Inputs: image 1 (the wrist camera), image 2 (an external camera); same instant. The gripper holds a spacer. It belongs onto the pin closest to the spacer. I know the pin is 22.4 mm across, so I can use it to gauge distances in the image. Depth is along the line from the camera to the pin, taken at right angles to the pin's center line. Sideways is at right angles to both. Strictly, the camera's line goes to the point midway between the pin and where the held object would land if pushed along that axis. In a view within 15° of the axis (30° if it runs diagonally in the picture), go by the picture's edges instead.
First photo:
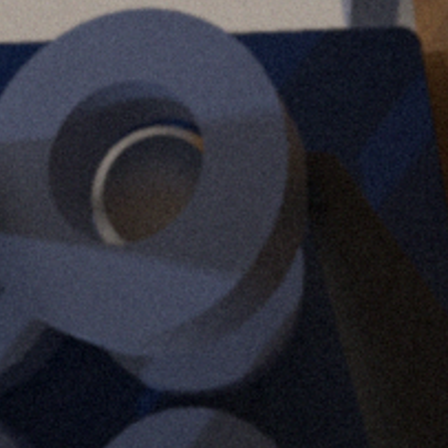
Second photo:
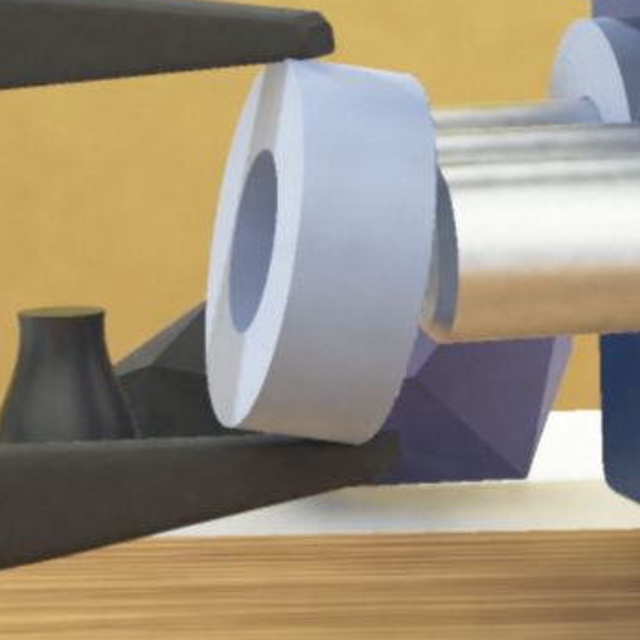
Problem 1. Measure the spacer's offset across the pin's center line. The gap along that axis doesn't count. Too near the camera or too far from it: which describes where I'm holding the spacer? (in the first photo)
Too near the camera.
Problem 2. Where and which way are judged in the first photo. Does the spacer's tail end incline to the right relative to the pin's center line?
no
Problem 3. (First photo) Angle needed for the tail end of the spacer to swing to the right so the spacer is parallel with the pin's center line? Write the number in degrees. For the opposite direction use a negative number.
10
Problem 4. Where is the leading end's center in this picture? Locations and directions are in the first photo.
[160, 190]
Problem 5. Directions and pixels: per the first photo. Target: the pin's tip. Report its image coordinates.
[159, 191]
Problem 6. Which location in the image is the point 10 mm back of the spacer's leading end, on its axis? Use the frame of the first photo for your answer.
[139, 171]
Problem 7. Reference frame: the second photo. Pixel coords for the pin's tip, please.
[419, 253]
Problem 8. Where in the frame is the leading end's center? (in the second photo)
[382, 259]
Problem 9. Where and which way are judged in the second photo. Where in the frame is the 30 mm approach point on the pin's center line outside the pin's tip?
[180, 266]
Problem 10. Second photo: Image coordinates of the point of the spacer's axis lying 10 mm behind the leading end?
[304, 248]
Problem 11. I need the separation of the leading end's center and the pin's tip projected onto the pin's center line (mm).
4.4
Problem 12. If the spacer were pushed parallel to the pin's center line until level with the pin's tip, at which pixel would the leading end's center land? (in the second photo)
[417, 257]
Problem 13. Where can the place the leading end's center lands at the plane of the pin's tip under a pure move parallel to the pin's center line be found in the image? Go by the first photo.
[163, 198]
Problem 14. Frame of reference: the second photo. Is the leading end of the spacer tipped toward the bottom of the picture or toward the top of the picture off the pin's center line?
down
